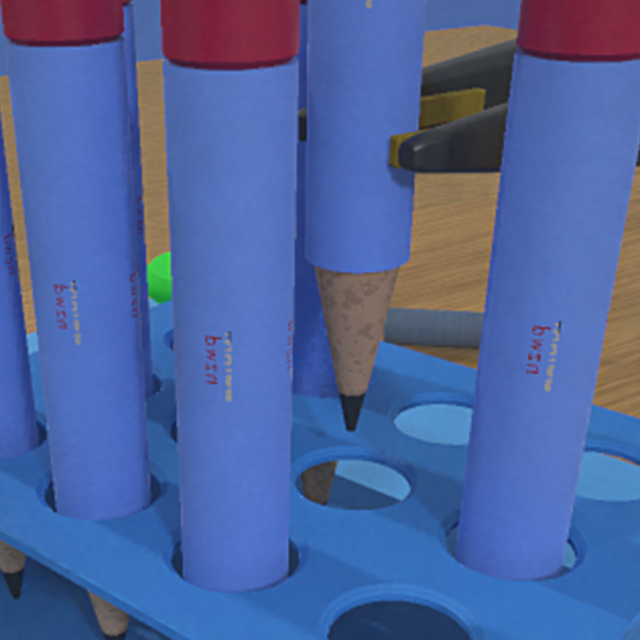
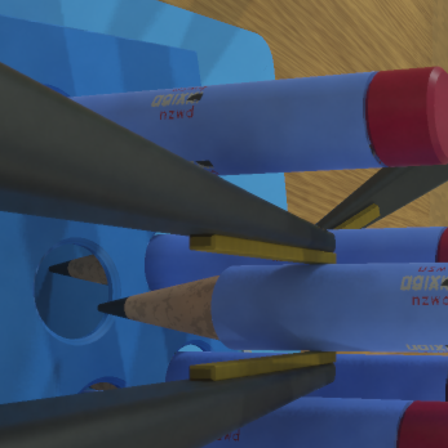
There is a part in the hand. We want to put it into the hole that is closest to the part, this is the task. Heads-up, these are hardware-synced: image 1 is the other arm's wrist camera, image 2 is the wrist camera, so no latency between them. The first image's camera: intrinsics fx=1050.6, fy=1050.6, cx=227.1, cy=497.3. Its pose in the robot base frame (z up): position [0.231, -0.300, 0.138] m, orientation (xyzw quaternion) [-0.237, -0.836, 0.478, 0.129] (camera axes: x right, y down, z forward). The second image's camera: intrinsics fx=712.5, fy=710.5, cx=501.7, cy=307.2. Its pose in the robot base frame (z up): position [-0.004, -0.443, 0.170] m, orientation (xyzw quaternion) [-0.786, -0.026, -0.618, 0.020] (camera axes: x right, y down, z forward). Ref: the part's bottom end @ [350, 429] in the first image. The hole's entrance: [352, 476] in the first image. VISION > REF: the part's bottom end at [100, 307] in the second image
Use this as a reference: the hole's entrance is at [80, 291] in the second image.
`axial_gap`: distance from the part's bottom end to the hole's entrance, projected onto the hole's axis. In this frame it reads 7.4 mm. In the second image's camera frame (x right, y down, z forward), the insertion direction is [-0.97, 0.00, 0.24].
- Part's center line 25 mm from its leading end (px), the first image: [355, 299]
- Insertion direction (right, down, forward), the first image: [0.01, 0.86, 0.51]
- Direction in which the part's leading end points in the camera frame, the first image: [0.03, 0.85, 0.52]
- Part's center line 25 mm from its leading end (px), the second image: [203, 307]
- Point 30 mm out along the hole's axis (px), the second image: [198, 290]
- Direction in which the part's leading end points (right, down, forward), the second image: [-0.98, 0.00, 0.22]
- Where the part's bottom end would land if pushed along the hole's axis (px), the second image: [72, 307]
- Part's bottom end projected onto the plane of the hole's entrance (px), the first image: [348, 465]
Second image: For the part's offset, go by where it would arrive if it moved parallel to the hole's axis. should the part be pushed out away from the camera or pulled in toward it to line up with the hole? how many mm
pushed out away from the camera, 2.3 mm
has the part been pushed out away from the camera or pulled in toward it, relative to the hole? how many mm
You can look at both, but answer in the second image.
pulled in toward the camera, 2.3 mm
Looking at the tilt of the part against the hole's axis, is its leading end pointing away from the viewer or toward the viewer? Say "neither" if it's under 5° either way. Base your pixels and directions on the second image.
neither
